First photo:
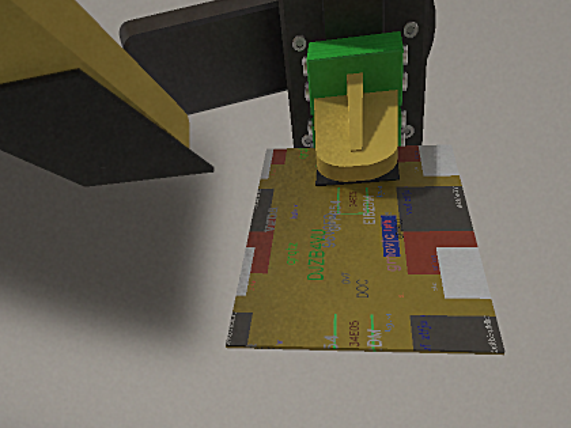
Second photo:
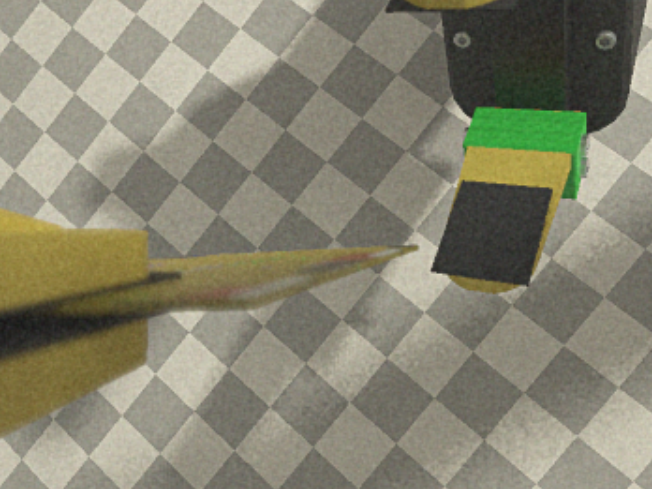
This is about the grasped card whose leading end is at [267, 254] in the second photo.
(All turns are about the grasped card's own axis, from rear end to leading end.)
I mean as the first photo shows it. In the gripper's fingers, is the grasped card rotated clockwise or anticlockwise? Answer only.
clockwise
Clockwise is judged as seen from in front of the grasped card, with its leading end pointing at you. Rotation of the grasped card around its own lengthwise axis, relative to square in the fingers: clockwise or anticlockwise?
clockwise
